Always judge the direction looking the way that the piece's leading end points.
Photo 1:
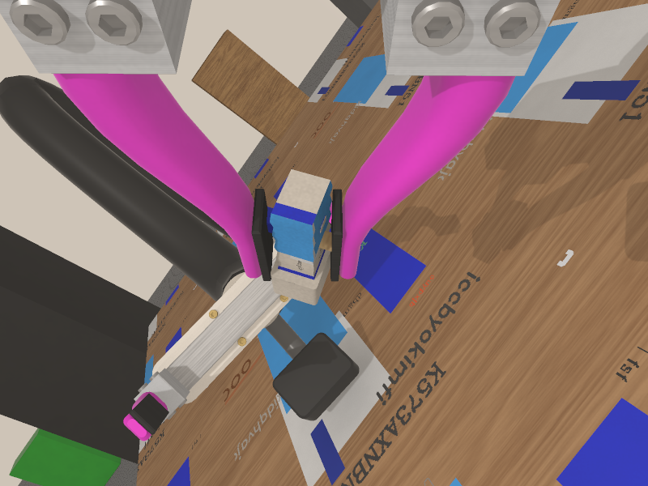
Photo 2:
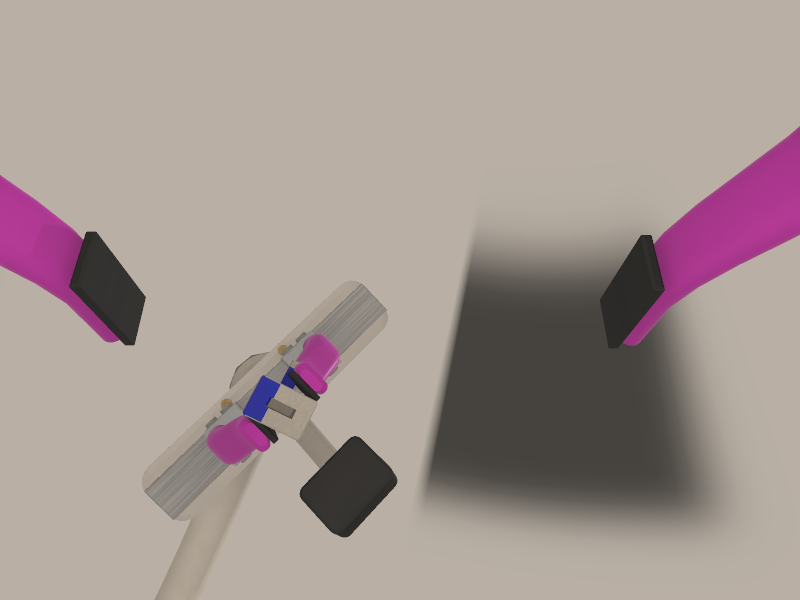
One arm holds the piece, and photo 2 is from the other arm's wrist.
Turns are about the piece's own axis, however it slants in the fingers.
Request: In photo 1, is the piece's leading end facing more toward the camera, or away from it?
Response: Away
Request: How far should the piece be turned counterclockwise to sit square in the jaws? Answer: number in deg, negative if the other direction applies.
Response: 18
